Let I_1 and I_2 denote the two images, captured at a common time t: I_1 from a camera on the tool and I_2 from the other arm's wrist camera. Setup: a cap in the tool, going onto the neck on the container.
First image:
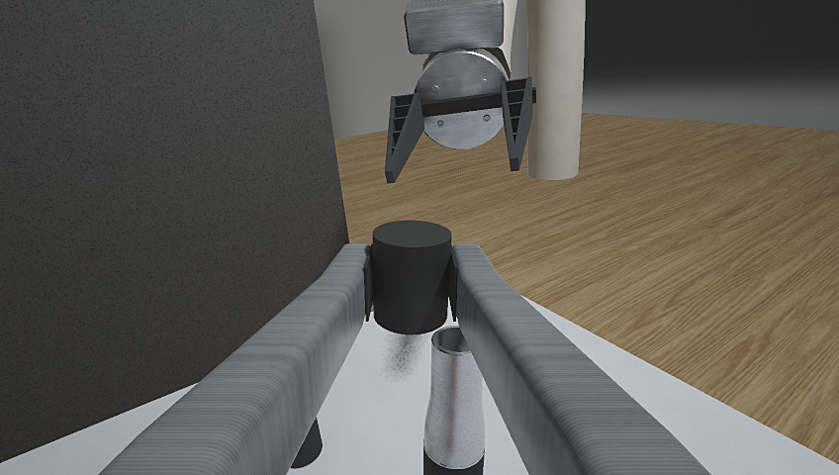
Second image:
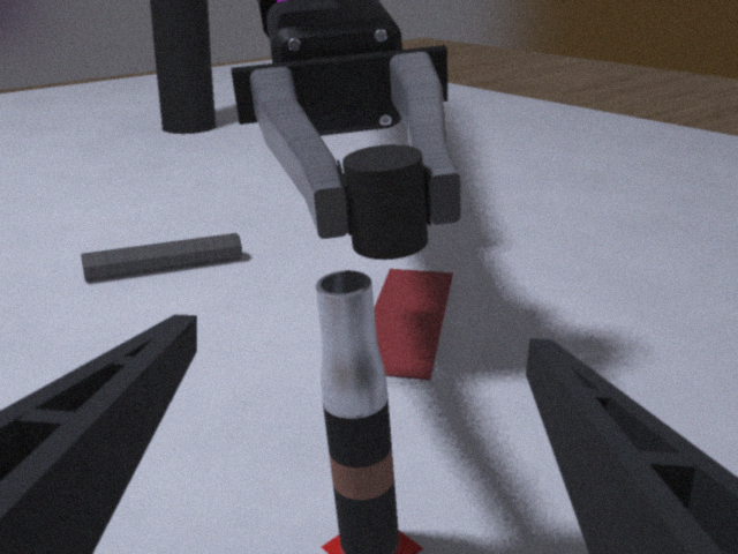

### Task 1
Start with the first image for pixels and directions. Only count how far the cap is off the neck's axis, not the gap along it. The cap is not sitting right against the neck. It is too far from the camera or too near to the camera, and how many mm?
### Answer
Too near to the camera, by 3 mm.
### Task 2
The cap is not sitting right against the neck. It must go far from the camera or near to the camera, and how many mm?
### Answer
Far from the camera, by 3 mm.
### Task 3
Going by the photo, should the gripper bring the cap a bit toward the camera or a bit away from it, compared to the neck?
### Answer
A bit away from the camera, 3 mm.
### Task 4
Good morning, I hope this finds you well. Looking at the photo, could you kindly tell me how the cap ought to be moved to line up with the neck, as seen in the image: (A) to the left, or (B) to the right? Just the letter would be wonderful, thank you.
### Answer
B
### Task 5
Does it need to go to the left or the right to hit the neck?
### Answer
right
